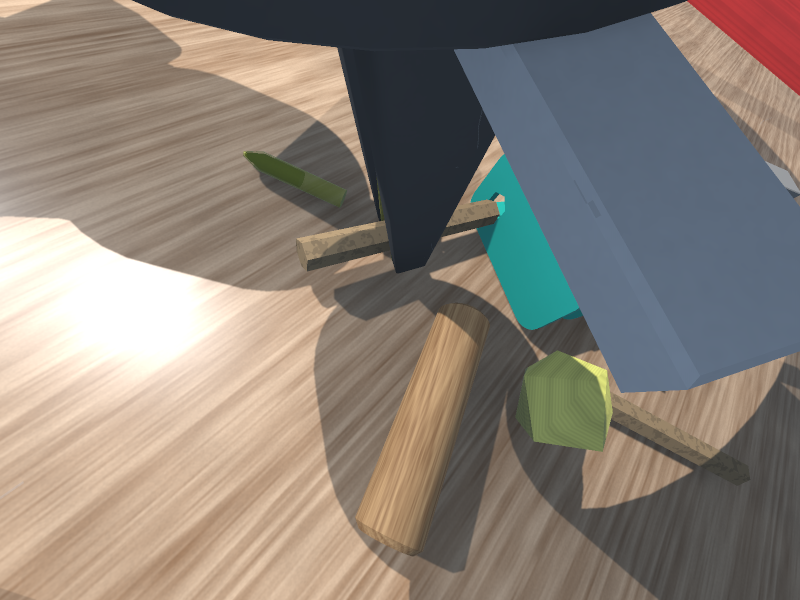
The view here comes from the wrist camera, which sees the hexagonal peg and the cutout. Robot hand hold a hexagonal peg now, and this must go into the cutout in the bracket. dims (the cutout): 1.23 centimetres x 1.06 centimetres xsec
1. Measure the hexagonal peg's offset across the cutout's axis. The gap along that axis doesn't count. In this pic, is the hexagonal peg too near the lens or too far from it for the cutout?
Too far
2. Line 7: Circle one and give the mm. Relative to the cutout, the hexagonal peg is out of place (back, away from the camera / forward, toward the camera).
Back, away from the camera, 3.2 mm
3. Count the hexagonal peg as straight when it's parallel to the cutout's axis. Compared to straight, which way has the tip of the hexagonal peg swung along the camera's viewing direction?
Away from the camera
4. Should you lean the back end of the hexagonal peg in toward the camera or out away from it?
away
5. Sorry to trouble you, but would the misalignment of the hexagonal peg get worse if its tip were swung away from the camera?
Yes
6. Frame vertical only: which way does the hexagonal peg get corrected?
Toward the top
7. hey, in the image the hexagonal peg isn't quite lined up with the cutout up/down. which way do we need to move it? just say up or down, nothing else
up
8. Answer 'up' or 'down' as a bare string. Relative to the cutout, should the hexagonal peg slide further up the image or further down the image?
up
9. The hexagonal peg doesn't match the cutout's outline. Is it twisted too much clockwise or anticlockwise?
anticlockwise
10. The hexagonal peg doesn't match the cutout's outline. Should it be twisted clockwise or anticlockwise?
clockwise
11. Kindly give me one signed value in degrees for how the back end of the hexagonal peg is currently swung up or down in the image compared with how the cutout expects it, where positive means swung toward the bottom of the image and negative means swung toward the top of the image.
+6°
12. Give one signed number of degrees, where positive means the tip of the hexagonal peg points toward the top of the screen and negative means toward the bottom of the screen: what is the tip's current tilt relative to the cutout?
6
